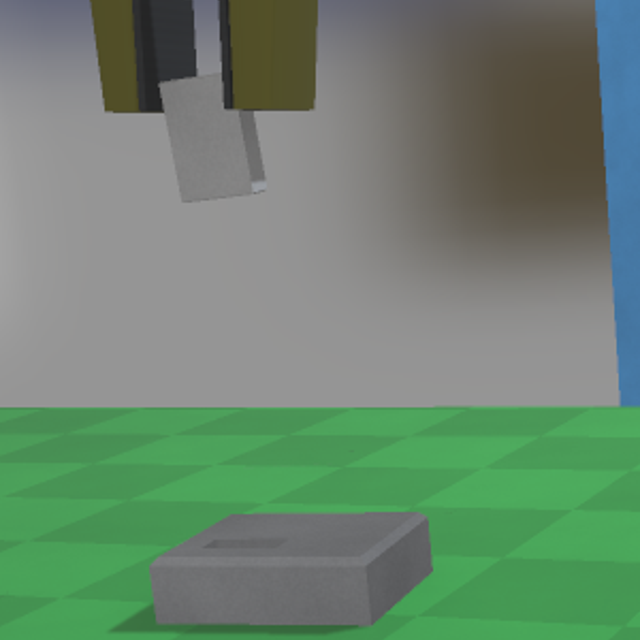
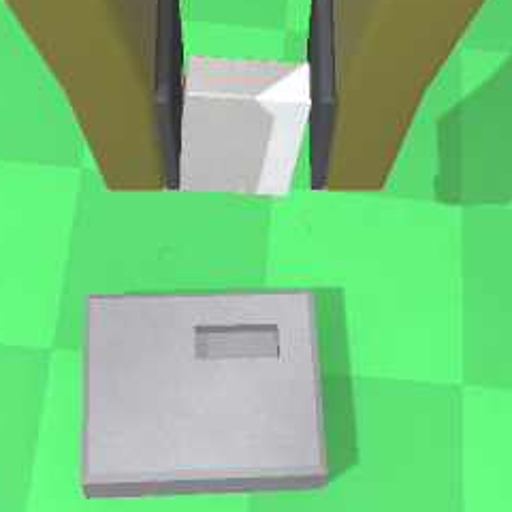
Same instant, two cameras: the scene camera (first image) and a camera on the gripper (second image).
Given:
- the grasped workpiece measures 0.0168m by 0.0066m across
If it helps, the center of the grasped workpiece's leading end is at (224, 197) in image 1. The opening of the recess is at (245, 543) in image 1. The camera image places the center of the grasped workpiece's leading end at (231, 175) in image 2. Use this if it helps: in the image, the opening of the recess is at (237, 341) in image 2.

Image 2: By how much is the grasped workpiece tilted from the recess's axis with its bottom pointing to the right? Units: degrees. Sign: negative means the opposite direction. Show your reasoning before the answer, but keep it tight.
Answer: Bottom at (231, 175)
20 mm back along its center line: (245, 97)
If it were straight, that would be at (237, 102)
The difference has a component of 7.5 px to the right
At about 7.36 px/mm, that's 7.5 / 7.36 = 1.0 mm
Its back end leans asin(1.0 / 20) = 3° that way, so its bottom points to the left
Final answer: -3

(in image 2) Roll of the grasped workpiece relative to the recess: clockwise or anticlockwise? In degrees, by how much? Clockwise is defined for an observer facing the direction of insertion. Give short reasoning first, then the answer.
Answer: Across its bottom, its midline runs from (175, 172) to (285, 177)
Matched to the recess, that would run from (175, 174) to (285, 175)
So it's rolled about 3° clockwise
Final answer: Clockwise, 3°

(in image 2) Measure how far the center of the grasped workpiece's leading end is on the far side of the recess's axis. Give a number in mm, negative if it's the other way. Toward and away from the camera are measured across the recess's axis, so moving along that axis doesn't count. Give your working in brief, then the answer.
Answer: Image 2: bottom at (231, 175), recess at (237, 341)
Image 1: bottom at (224, 197), recess at (245, 543)
Let g be the gap along the axis, d the offset away from image 2's camera, and s the offset to the right in image 2
s ≈ -4.1 mm
In image 2 it looks 24.9 mm out along the axis: 0.36 g + 0.93 d + 0.02 s = 24.9
In image 1 it looks 72.3 mm out along the axis: 0.97 g - 0.2 d + 0.13 s = 72.3
Solving: g = 74.7 mm, d = -2.0 mm
Final answer: -2.0
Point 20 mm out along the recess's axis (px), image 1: (234, 454)
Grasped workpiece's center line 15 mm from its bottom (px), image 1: (211, 123)
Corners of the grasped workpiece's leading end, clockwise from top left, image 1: (182, 203), (197, 199), (267, 190), (253, 194)
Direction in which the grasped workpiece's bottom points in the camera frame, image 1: [0.14, 0.95, 0.27]
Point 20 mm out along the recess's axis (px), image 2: (241, 305)
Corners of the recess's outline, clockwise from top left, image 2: (194, 325), (277, 323), (279, 357), (195, 359)
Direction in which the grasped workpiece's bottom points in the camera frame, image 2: [-0.13, 0.46, 0.88]
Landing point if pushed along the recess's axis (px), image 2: (217, 347)
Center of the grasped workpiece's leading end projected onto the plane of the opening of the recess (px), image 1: (265, 542)
